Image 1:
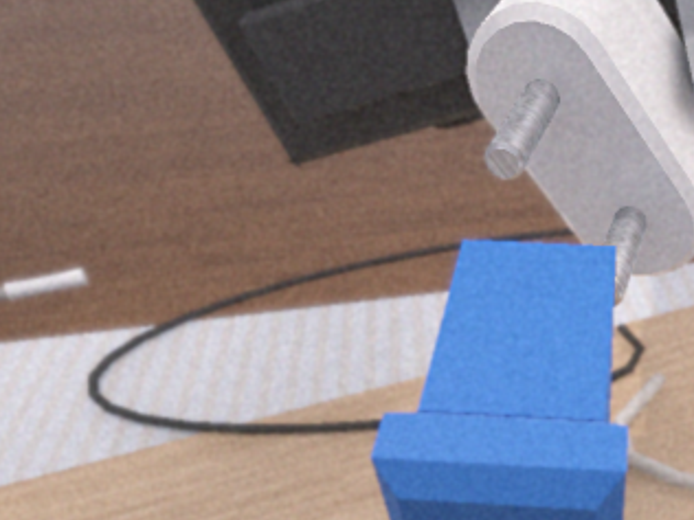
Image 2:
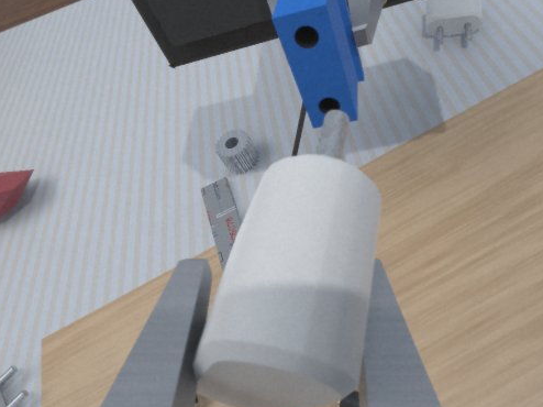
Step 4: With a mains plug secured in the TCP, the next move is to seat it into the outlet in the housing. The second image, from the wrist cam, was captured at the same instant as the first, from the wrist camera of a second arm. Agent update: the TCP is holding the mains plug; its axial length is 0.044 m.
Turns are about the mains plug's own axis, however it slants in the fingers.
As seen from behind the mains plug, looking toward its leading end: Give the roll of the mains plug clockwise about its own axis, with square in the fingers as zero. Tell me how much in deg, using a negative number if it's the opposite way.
19
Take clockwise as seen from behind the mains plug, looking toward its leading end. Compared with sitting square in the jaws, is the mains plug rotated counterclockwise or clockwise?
Clockwise
